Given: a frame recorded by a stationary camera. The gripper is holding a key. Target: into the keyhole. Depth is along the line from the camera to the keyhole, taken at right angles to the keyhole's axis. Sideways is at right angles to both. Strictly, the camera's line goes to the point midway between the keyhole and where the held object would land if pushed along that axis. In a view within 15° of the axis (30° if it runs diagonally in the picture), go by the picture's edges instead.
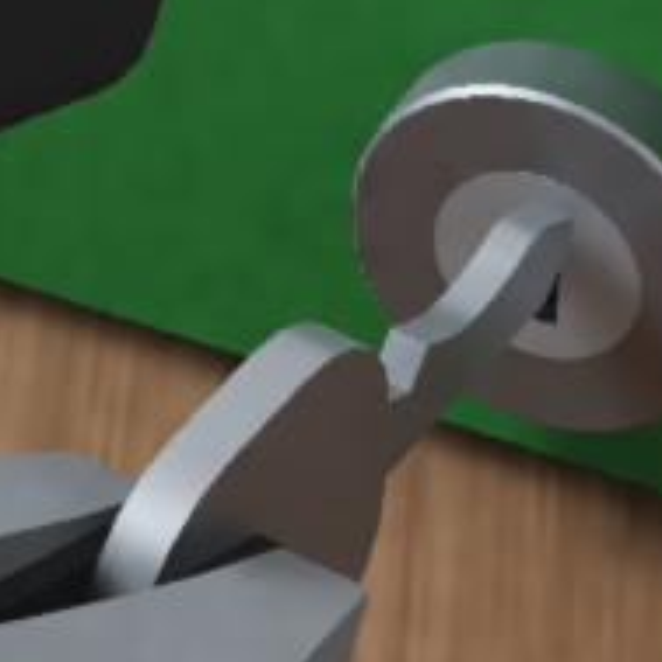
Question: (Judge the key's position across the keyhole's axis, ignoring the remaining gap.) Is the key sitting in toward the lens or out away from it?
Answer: in
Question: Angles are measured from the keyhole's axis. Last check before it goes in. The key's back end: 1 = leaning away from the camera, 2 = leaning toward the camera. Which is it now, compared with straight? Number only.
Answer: 1
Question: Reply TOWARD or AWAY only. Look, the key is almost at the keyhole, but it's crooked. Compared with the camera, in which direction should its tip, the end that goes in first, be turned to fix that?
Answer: AWAY
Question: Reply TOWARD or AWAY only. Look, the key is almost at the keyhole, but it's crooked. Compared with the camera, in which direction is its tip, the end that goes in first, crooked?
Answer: TOWARD
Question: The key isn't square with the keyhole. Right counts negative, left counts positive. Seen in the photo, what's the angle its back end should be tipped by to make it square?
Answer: -5°
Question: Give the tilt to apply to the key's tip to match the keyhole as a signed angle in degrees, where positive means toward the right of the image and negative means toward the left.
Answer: -5°
